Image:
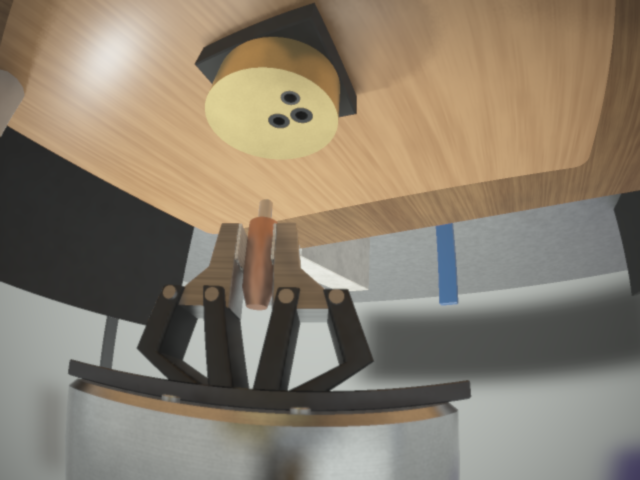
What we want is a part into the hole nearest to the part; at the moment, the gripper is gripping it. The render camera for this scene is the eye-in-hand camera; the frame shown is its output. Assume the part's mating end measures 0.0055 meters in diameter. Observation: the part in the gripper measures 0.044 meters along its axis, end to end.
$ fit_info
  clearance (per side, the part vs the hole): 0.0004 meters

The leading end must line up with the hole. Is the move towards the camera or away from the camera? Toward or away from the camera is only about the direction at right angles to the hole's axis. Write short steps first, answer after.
Leading end at (266, 201), hole at (278, 121)
Gap along the axis ≈ 46.6 mm
Pushed straight in, it lands at (282, 117)
Its miss has a component of 3.9 px towards the camera
Scale that way ≈ 1.36 px/mm
Offset = 3.9 / 1.36 = 2.9 mm
Answer: away
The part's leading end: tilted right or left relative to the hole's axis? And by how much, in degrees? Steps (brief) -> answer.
Leading end at (266, 201)
30 mm back along its center line: (259, 269)
If it were straight, that would be at (255, 272)
The difference has a component of 3.6 px right
At about 2.71 px/mm, that's 3.6 / 2.71 = 1.3 mm
Its rear end leans asin(1.3 / 30) = 2° that way, so its leading end points left
Answer: left, 2 deg
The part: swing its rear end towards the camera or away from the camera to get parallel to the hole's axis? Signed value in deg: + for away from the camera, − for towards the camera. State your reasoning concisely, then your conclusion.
If it were straight, the part would be seen about 63° from end-on
It's seen about 55° from end-on
Its rear end leans 63 - 55 = 8° towards the camera, so its leading end points away from the camera
Answer: 8
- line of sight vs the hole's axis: 48 deg
